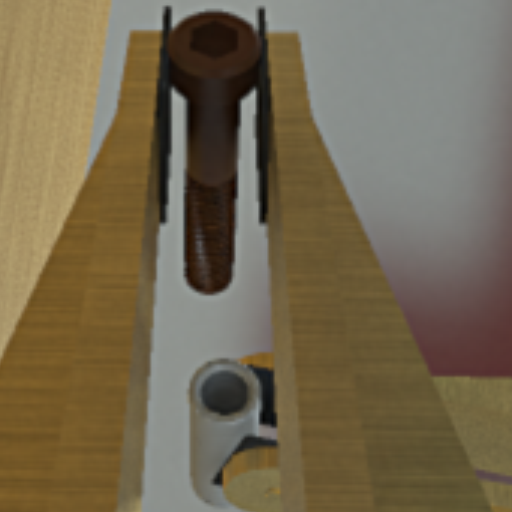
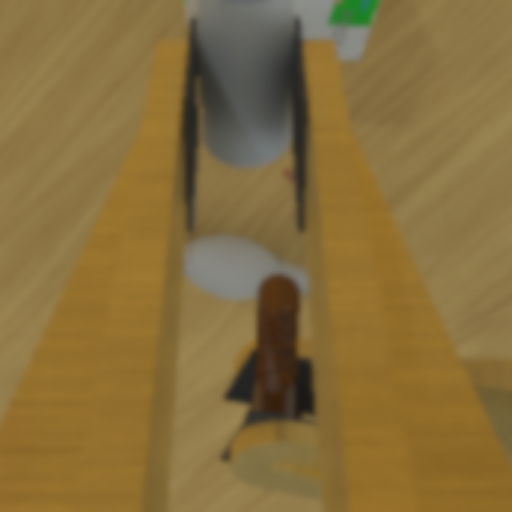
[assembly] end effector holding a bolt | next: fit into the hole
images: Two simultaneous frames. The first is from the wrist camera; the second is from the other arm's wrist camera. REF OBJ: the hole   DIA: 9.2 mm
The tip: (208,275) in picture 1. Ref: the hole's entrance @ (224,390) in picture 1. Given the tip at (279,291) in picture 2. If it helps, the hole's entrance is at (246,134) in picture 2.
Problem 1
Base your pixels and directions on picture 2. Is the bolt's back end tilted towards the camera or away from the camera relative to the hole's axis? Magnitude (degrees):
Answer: Towards, 1°
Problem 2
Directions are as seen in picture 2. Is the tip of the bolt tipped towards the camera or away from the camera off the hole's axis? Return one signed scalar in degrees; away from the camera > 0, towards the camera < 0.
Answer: 1
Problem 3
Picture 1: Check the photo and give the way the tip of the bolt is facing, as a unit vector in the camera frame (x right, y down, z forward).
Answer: [0.00, 0.73, 0.69]
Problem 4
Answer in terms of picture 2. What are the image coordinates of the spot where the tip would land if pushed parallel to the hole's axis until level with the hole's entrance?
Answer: (282,119)
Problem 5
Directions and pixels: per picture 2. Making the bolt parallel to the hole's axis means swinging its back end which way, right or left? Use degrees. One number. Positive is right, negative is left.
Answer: 1
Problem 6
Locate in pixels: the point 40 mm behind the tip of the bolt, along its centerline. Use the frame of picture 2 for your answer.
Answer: (274,405)
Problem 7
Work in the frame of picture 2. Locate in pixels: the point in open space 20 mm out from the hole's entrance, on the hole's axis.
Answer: (247,213)
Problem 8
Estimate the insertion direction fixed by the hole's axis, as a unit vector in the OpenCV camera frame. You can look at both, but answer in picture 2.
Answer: [-0.01, -0.74, -0.67]
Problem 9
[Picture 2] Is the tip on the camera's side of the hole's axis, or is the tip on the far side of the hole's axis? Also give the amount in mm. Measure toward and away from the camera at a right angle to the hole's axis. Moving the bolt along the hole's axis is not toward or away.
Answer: Far side, 3.0 mm
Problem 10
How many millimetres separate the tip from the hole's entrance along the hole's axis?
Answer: 47.0 mm
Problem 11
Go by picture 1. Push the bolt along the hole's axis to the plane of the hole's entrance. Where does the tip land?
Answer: (208,417)
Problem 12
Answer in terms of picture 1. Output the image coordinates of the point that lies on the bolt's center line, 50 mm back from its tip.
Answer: (214,58)
